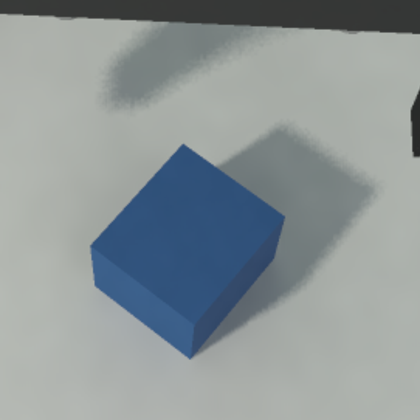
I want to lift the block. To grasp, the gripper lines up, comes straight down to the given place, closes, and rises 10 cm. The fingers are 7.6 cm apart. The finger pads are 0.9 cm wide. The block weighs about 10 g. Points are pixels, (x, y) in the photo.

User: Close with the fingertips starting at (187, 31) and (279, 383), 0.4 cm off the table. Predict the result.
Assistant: It slips out as the fingers close.
